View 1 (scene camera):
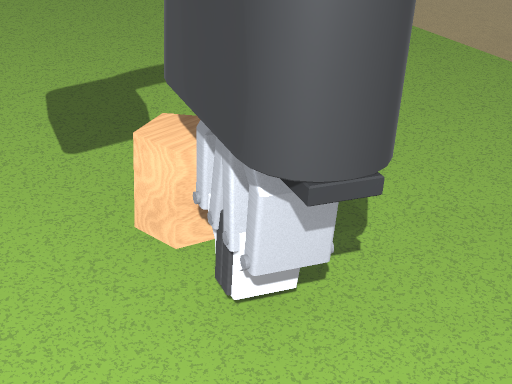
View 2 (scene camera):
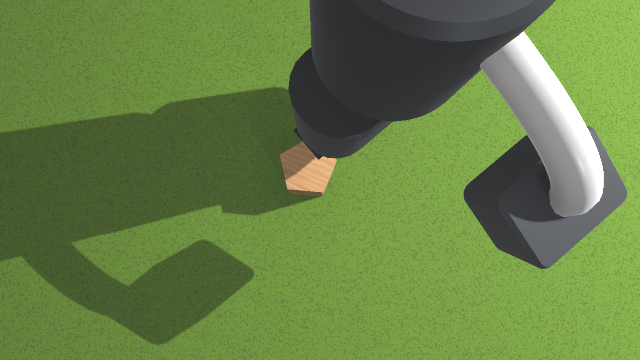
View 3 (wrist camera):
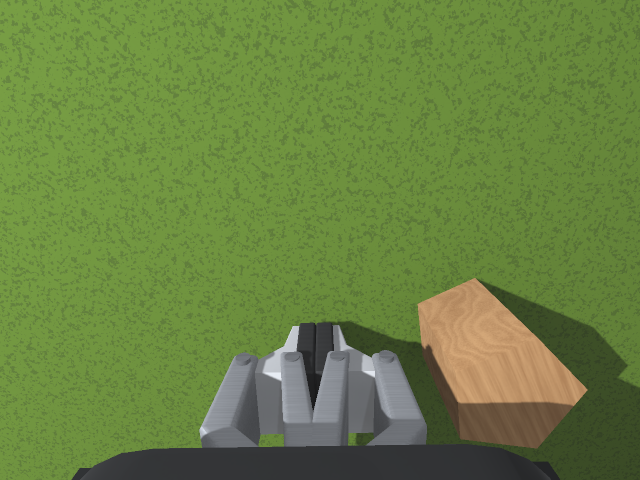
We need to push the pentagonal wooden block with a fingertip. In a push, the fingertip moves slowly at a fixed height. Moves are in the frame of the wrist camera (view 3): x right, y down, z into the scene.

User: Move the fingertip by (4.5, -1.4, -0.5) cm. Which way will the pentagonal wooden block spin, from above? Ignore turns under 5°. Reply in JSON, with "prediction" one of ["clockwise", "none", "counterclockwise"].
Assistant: {"prediction": "clockwise"}

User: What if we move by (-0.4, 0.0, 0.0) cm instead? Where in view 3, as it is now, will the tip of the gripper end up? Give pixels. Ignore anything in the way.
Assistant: (305, 352)

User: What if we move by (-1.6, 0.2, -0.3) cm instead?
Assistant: (272, 362)
